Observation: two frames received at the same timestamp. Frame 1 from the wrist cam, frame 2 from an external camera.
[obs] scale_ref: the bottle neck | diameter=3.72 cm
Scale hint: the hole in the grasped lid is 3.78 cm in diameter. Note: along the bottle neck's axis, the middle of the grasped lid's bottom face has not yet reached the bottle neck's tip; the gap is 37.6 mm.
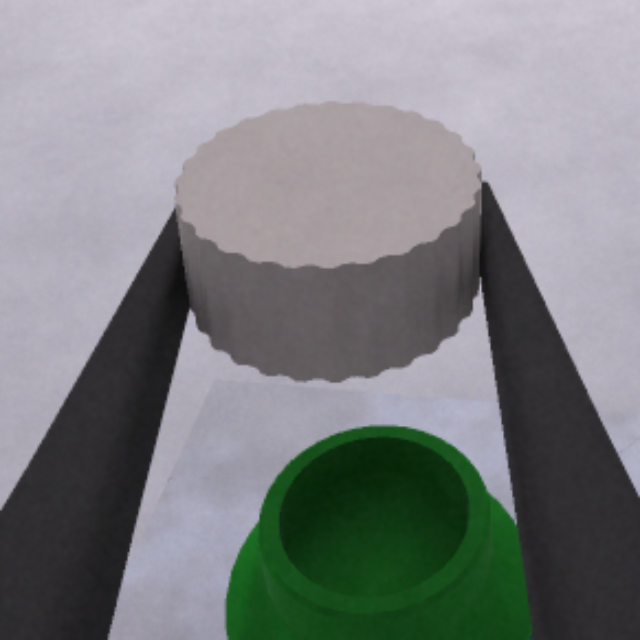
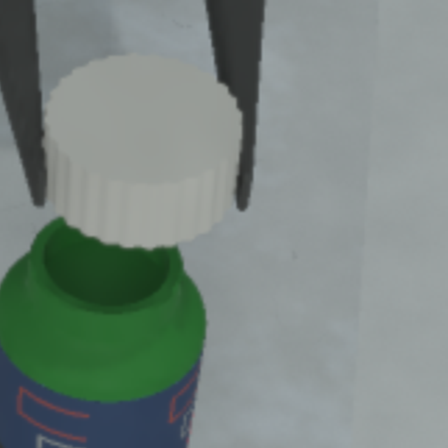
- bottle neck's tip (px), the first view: [374, 510]
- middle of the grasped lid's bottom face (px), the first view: [336, 279]
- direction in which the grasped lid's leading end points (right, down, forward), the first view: [-0.01, 0.87, 0.49]
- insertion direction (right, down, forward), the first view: [0.03, 0.87, 0.49]
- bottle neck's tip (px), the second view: [106, 259]
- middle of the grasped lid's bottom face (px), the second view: [138, 179]
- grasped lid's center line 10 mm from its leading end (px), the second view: [140, 147]
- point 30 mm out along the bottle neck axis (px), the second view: [116, 168]
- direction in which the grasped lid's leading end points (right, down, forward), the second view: [0.03, 0.76, 0.65]
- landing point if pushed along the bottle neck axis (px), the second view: [124, 295]
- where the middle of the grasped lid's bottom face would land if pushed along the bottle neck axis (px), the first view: [353, 454]
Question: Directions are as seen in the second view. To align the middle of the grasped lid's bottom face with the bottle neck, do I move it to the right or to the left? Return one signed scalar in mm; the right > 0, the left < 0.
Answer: -5.2
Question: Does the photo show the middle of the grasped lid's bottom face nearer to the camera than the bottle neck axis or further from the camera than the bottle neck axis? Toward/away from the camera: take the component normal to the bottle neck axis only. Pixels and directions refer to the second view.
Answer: nearer
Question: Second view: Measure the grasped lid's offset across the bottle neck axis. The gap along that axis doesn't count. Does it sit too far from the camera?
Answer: No.
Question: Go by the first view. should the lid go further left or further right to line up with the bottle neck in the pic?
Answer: further right
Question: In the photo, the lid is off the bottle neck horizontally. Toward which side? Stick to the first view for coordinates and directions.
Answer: The left side
